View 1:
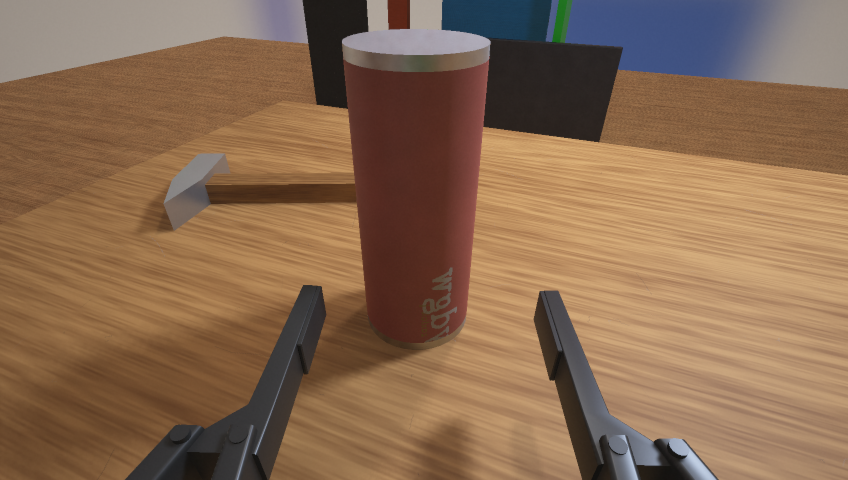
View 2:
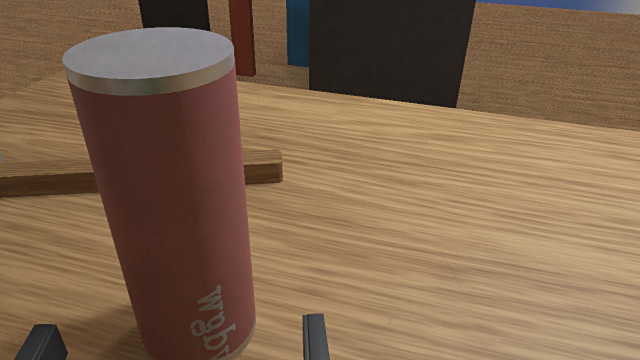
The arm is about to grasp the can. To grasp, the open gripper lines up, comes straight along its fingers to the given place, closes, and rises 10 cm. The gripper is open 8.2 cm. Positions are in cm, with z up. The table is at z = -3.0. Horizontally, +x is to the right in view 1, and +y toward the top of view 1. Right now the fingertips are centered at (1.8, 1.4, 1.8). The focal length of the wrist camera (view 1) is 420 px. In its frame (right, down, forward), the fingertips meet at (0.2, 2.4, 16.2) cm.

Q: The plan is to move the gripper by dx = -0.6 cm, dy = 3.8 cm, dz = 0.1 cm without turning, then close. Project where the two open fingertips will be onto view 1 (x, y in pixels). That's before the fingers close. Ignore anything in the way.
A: (327, 243) and (505, 247)

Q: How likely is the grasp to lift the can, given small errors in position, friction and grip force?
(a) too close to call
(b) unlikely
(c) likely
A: c
